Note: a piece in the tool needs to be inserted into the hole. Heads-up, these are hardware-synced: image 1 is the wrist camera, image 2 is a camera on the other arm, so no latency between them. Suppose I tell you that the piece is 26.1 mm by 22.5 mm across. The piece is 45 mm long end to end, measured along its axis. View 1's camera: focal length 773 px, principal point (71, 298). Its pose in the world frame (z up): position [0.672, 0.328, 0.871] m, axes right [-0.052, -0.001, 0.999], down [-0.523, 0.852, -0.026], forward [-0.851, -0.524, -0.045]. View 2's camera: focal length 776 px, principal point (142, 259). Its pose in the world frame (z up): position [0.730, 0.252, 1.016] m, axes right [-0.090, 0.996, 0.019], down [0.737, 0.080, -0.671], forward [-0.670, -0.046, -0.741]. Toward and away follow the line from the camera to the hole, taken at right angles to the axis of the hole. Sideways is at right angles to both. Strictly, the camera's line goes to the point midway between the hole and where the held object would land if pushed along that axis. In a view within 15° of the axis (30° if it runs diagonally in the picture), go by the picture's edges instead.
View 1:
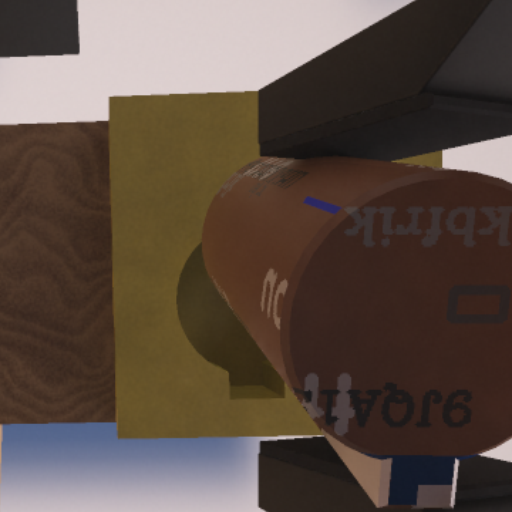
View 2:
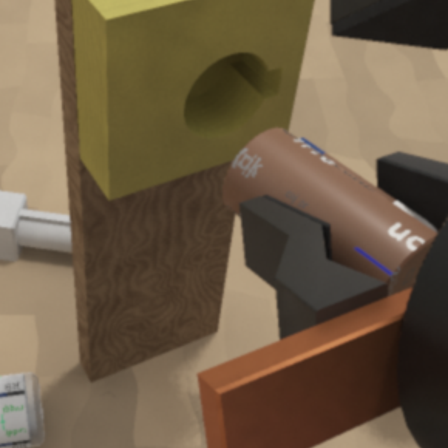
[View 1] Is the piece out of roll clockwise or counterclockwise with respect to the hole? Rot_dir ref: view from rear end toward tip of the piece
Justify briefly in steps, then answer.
Across its tip, its midline runs from (283, 331) to (293, 140)
Matched to the hole, that would run from (285, 331) to (290, 140)
So it's rolled about 2° clockwise
Final answer: Clockwise

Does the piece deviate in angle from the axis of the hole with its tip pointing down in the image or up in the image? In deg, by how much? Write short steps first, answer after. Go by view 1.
Tip at (288, 238)
30 mm back along its center line: (366, 284)
If it were straight, that would be at (365, 214)
The difference has a component of 69.9 px down in the image
At about 10.91 px/mm, that's 69.9 / 10.91 = 6.4 mm
Its rear end leans asin(6.4 / 30) = 12° that way, so its tip points up in the image
Final answer: 12° up

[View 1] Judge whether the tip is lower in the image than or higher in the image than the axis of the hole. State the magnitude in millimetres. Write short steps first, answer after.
Tip at (288, 238), hole at (254, 298)
Gap along the axis ≈ 26.6 mm
Pushed straight in, it lands at (249, 250)
Its miss has a component of 48.3 px up in the image
Scale that way ≈ 6.09 px/mm
Offset = 48.3 / 6.09 = 7.9 mm
Final answer: 7.9 mm higher
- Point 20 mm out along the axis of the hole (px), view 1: (282, 299)
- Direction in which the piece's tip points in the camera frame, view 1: [0.03, -0.22, 0.98]
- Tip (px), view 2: (255, 168)
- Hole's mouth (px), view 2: (227, 96)
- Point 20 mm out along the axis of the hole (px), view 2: (269, 141)
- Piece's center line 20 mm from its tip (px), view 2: (319, 215)
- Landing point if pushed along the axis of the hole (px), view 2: (200, 106)
